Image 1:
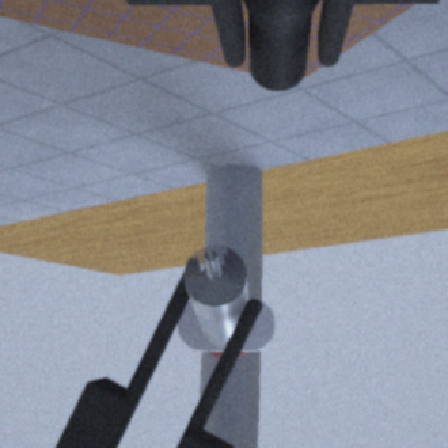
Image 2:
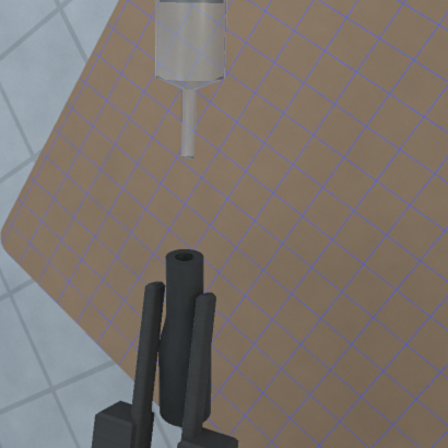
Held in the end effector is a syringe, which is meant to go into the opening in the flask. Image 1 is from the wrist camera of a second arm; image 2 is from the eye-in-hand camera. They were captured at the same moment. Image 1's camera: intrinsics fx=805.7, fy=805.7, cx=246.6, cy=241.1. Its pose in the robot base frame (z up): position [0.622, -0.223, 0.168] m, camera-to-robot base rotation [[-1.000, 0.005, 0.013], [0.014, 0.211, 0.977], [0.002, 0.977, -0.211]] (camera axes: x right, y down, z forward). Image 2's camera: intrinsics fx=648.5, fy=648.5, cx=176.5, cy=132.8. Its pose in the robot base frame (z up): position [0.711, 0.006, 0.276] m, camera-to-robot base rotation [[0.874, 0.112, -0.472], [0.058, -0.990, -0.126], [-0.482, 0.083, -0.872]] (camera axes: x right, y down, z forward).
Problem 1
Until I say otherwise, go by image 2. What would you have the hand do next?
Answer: Swing the syringe's tail end 3 degrees nearer to the camera, pivoting on its tip. Move the syringe 1 mm to the left and 33 mm further from the camera. Then push it straight in.
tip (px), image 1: (210, 255)
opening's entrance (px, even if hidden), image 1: (278, 65)
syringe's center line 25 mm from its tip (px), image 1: (216, 279)
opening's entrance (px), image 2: (184, 256)
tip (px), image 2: (188, 157)
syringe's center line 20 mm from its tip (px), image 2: (189, 80)
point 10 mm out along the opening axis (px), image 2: (184, 228)
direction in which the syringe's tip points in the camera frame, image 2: [-0.02, 0.98, 0.19]
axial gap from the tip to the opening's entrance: 43 mm
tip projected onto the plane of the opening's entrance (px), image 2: (188, 307)
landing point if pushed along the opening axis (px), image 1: (198, 187)
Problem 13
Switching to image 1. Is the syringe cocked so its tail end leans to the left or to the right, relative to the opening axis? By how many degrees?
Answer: 0 degrees
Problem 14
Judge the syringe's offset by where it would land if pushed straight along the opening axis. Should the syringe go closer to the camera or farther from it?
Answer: Farther
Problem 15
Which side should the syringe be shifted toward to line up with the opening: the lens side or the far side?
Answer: the far side
